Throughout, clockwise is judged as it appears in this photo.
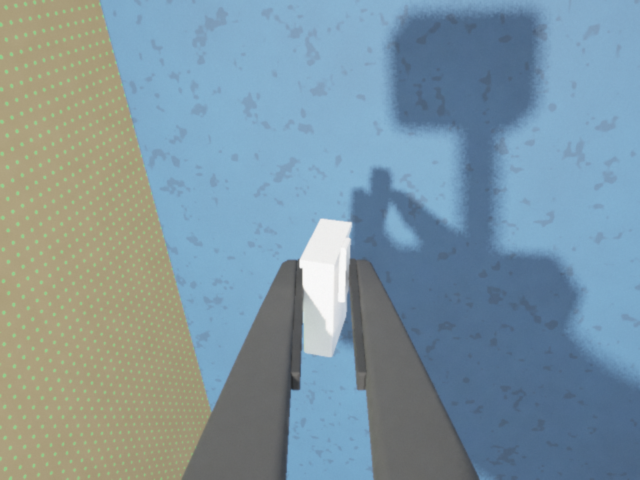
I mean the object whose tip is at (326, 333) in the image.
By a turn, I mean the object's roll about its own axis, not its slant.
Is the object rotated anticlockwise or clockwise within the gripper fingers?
clockwise

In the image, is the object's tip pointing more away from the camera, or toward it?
away

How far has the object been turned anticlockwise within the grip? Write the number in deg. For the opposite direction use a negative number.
-14
